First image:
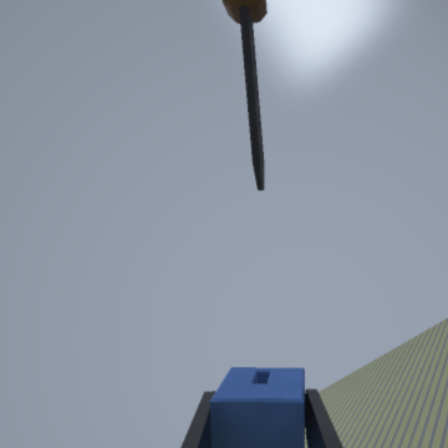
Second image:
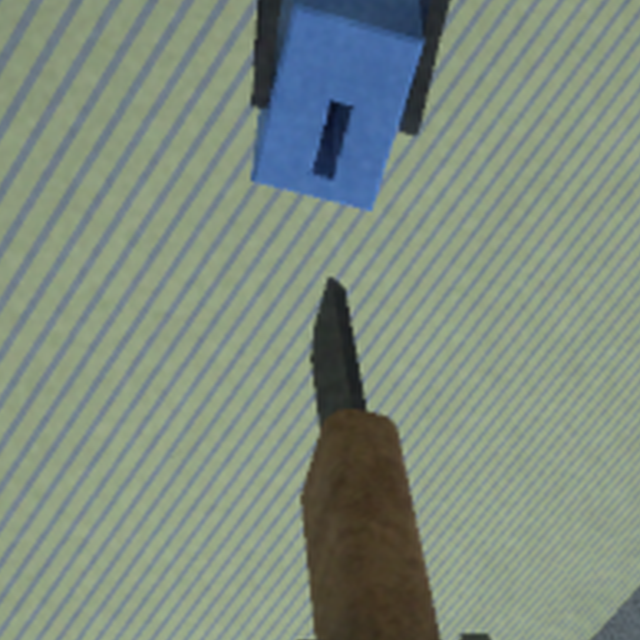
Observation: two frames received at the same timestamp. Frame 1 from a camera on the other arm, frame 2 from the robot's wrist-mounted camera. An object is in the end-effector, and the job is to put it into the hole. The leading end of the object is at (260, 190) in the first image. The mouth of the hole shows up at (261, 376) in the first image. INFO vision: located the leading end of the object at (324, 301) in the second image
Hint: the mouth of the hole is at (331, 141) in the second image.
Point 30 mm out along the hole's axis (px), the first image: (261, 284)
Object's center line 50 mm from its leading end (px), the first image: (245, 10)
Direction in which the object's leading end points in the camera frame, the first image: [0.07, 0.97, 0.25]
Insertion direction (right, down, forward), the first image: [-0.01, 0.98, 0.18]
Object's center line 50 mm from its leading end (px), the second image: (348, 463)
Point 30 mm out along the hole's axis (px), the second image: (329, 211)
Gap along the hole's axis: 59.2 mm
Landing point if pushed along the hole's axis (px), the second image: (328, 150)
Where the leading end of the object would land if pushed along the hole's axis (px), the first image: (262, 375)
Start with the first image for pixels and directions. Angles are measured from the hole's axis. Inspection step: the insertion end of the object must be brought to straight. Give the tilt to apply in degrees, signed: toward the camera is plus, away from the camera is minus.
4°
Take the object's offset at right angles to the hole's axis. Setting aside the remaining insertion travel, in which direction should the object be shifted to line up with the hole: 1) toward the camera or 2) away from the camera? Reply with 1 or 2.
1
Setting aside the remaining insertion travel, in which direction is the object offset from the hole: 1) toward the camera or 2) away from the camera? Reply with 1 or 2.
2
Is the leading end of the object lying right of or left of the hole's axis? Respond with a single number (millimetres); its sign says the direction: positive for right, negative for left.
0.2
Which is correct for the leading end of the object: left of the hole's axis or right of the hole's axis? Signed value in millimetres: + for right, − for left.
0.2
